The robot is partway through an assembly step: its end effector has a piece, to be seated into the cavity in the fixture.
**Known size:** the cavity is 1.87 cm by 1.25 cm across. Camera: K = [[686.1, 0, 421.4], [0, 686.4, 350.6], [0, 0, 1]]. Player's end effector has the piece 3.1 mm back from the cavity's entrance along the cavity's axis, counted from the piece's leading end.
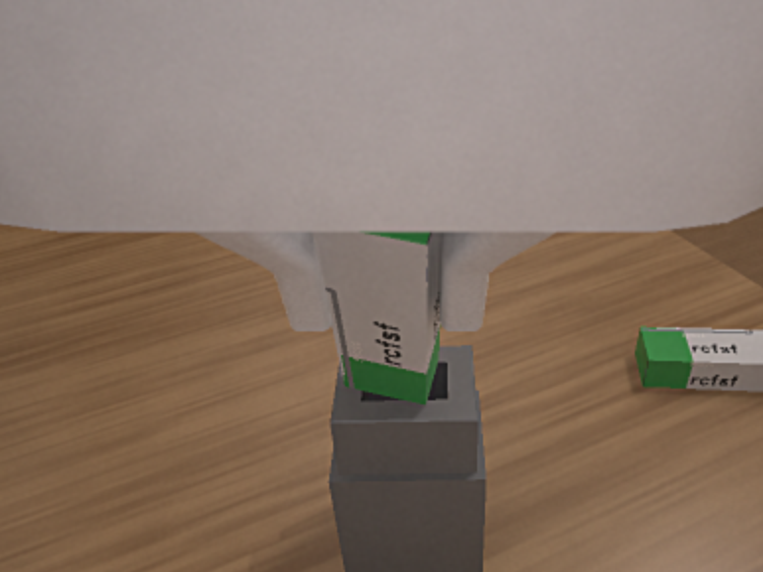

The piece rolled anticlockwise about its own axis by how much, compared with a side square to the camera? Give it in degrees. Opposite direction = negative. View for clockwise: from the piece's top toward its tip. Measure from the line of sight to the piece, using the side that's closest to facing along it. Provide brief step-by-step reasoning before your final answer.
Across its tip, its midline runs from (352,363) to (432,381)
Square to the camera, that would run from (351,376) to (433,369)
So it's rolled about 19° clockwise
Answer: -19

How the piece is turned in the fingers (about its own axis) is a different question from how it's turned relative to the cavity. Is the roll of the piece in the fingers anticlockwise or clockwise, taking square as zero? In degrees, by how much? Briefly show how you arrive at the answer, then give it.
Across its tip, its midline runs from (352,363) to (432,381)
Square in the fingers, that would run from (351,372) to (433,372)
So it's rolled about 14° clockwise
Answer: Clockwise, 14°

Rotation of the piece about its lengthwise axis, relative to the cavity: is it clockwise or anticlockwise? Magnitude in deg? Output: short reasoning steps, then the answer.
Across its tip, its midline runs from (352,363) to (432,381)
Matched to the cavity, that would run from (351,372) to (433,372)
So it's rolled about 14° clockwise
Answer: Clockwise, 14°

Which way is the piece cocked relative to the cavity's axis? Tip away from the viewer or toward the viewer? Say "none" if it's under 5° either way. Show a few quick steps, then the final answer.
If it were straight, the piece would be seen about 49° from end-on
It's seen about 28° from end-on
Its top leans 49 - 28 = 21° toward the viewer, so its tip points away from the viewer
Answer: Away

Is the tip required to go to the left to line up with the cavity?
No
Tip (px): (392,372)
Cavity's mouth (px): (405,380)
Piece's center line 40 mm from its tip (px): (383,259)
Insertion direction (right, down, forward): [0.03, 0.77, 0.63]
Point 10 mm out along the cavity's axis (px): (402,345)
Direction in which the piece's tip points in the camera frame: [0.00, 0.50, 0.87]
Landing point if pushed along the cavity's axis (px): (393,383)
